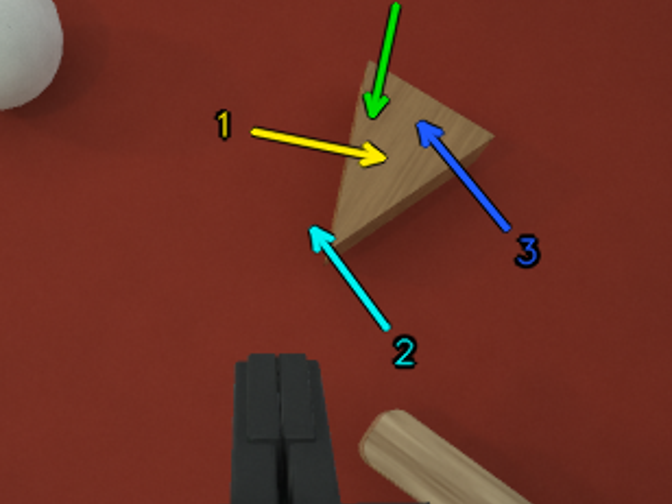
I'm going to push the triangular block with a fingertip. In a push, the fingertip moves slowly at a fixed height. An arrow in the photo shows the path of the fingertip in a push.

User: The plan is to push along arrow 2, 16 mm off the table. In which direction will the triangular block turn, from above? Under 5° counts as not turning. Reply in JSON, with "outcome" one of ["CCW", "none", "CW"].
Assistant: {"outcome": "CW"}
